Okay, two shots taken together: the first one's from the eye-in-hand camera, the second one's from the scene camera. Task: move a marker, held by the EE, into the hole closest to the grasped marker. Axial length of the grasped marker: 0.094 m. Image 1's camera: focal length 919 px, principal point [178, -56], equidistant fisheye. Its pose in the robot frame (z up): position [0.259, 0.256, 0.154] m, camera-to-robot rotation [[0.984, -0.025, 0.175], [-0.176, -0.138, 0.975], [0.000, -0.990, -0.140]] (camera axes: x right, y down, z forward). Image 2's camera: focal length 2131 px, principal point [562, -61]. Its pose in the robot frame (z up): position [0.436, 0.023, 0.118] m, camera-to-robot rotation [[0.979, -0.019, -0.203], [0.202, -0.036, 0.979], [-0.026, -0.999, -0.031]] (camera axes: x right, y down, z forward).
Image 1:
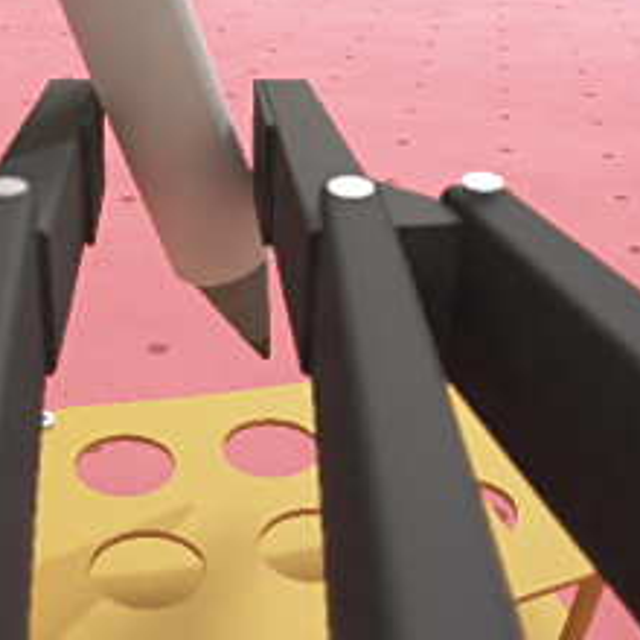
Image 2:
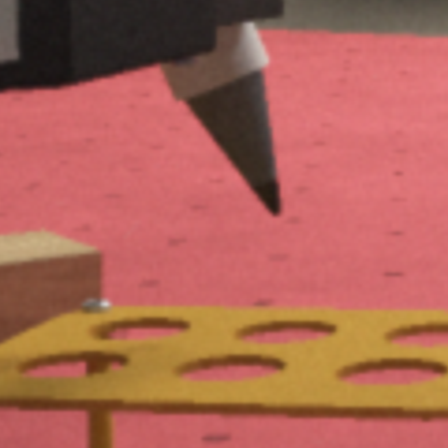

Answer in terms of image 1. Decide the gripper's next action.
Tilt the marker's rear end 18 degrees right and 11 degrees away from the camera, pivoting on its bottom. Move the marker 1.9 mm right and 1.4 mm towards the camera. Then push it straight in.
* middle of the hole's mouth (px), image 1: [271, 447]
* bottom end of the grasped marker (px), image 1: [266, 356]
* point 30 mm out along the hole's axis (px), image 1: [278, 322]
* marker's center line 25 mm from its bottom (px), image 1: [226, 258]
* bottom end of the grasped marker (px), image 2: [278, 215]
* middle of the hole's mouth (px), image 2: [285, 331]
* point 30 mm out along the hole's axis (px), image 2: [280, 170]
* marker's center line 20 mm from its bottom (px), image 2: [236, 116]
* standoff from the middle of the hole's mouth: 21.4 mm
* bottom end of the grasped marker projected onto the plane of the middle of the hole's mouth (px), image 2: [281, 329]
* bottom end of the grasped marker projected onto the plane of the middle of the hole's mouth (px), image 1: [261, 442]
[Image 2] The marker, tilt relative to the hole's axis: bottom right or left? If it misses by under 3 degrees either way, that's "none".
right
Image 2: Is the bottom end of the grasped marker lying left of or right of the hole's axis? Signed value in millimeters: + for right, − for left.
-0.7
